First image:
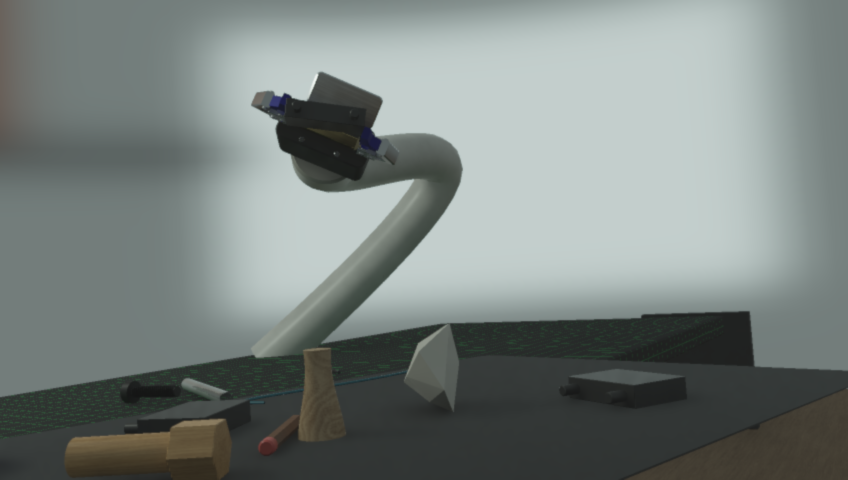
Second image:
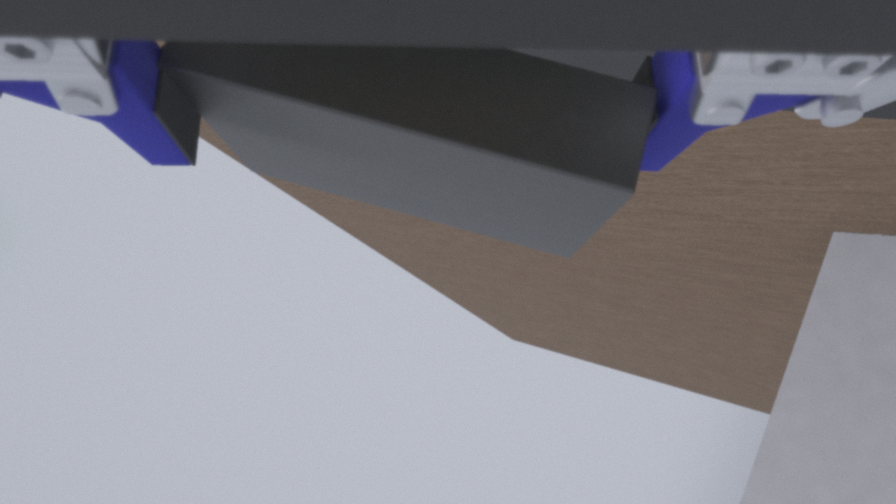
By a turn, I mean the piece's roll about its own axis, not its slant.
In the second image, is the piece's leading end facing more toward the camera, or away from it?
away

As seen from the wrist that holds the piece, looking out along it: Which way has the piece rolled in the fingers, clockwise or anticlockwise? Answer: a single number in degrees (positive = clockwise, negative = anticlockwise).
16

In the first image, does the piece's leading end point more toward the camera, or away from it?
toward
